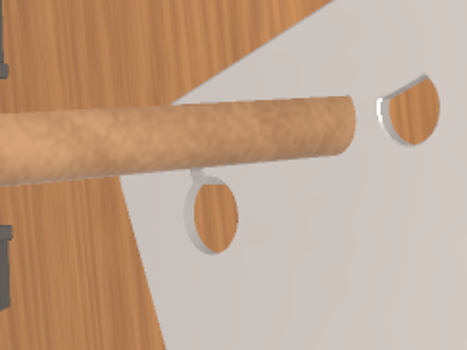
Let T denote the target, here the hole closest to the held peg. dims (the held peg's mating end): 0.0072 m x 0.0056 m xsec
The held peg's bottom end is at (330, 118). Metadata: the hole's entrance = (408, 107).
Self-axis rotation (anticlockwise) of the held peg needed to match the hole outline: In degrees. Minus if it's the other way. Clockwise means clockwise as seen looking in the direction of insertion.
20
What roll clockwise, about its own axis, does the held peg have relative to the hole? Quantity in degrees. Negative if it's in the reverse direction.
20
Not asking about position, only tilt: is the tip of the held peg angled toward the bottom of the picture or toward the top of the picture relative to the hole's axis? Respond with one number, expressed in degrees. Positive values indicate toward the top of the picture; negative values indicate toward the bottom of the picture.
3
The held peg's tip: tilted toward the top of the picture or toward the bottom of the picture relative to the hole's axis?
Up
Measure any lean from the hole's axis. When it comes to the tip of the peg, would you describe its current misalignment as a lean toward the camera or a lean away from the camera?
Toward
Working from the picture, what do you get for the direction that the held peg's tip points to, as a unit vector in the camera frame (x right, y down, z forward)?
[0.73, -0.07, 0.68]
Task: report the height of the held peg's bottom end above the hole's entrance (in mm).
12 mm
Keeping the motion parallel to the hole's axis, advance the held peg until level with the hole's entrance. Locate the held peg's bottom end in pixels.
(408, 118)
